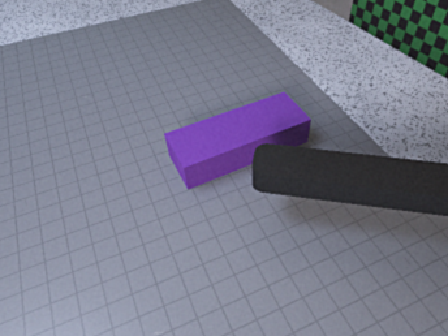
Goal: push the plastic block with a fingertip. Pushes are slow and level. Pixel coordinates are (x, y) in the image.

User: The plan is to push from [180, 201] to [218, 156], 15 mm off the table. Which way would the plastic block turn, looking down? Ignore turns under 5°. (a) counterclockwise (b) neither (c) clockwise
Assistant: c
